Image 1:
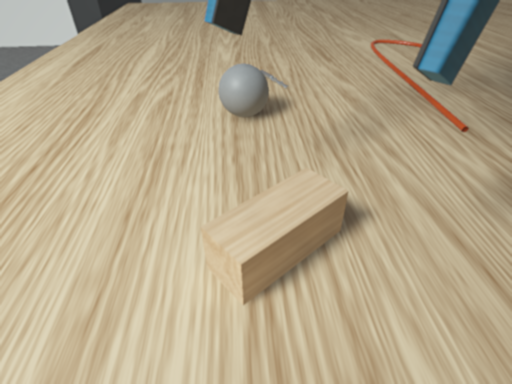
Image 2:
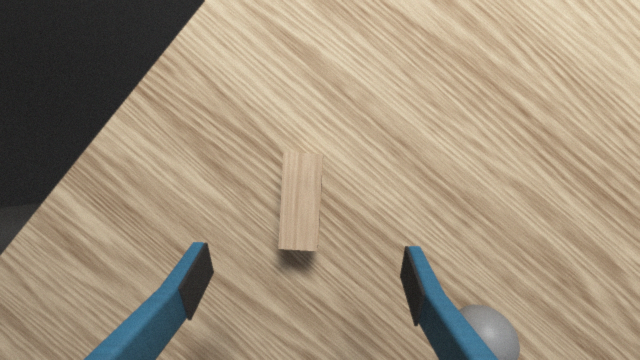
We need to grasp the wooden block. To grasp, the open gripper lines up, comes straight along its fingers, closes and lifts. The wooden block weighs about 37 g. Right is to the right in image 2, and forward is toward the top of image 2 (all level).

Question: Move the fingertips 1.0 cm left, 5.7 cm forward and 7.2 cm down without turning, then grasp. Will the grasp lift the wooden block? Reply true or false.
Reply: true
